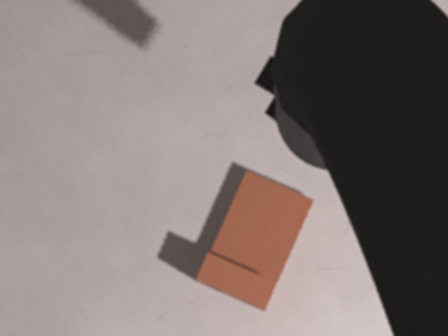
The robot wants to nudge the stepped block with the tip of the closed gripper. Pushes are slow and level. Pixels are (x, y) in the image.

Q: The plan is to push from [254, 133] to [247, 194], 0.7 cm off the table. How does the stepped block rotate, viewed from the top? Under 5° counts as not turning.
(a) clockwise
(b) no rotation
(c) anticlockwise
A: b
